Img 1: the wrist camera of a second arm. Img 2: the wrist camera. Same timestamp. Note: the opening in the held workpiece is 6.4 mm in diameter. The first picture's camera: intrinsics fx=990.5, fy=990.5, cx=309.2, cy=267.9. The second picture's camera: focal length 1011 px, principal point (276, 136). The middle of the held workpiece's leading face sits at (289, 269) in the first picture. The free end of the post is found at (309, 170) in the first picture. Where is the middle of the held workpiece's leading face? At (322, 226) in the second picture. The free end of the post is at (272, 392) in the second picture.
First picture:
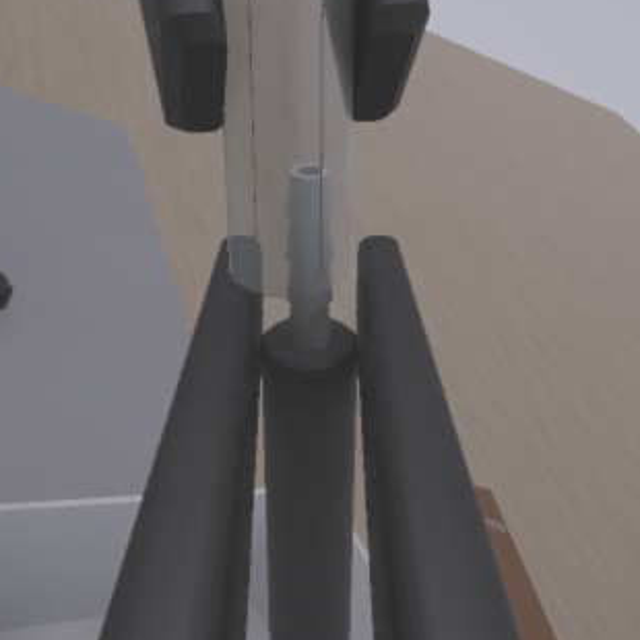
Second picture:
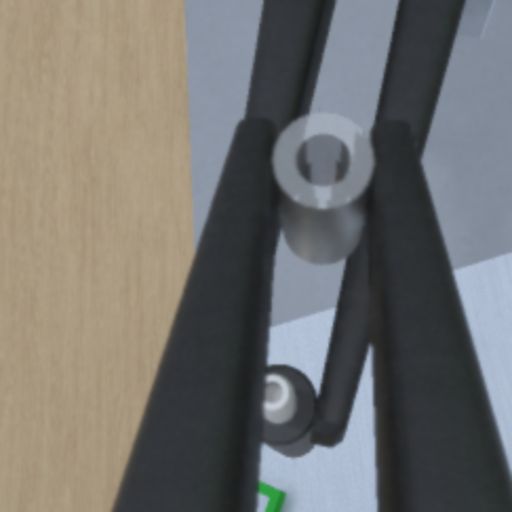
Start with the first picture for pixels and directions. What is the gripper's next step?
Shift the held workpiece 2.2 mm right and 24.5 mm away from the camera. Then guide it straight on.
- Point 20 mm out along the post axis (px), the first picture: (309, 1)
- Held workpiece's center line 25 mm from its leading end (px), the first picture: (286, 11)
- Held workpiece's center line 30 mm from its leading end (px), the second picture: (323, 165)
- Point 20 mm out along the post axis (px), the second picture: (265, 379)
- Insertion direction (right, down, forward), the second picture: [0.04, 0.32, 0.95]
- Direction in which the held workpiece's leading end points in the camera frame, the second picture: [0.04, 0.32, 0.95]
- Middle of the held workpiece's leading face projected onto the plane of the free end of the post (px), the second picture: (322, 226)
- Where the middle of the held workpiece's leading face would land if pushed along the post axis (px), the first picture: (289, 270)
